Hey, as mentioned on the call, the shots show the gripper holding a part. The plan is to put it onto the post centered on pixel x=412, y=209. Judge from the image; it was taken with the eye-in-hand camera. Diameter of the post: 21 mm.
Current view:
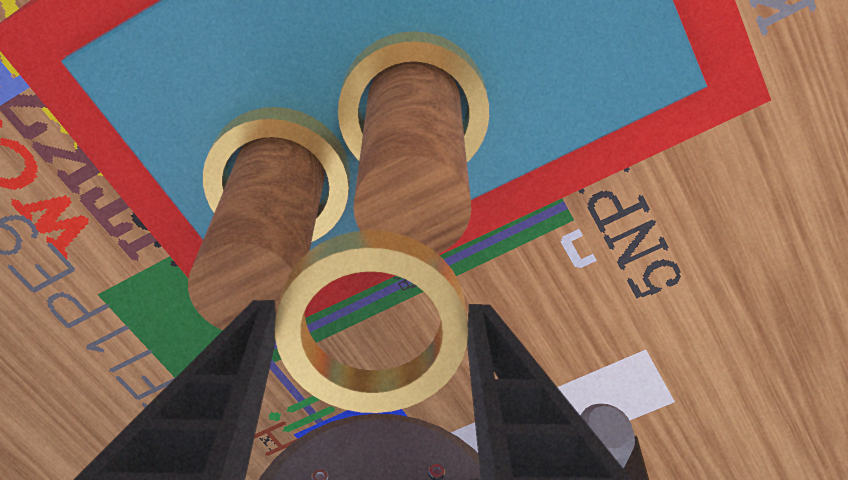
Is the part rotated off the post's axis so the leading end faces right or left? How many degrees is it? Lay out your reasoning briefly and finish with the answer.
Leading end at (373, 313)
10 mm back along its center line: (371, 343)
If it were straight, that would be at (370, 347)
The difference has a component of 0.5 px right
At about 5.9 px/mm, that's 0.5 / 5.9 = 0.1 mm
Its tail end leans asin(0.1 / 10) = 1° that way, so its leading end points left
So: 1 degree left

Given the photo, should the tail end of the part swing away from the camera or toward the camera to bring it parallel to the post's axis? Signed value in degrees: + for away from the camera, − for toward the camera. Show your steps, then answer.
If it were straight, the part would be seen about 36° from end-on
It's seen about 31° from end-on
Its tail end leans 36 - 31 = 5° toward the camera, so its leading end points away from the camera
So: +5

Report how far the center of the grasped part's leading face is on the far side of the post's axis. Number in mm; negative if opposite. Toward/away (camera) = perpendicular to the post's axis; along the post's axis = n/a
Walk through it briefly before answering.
Leading end at (373, 313), post at (412, 209)
Gap along the axis ≈ 8.4 mm
Pushed straight on, it lands at (375, 286)
Its miss has a component of 79.3 px away from the camera
Scale that way ≈ 4.65 px/mm
Offset = 79.3 / 4.65 = 17.1 mm
So: +17.1

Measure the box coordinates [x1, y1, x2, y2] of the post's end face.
[354, 156, 471, 258]

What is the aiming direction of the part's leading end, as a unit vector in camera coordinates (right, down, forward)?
[-0.03, -0.44, 0.90]

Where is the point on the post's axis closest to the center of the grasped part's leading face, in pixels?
(412, 233)
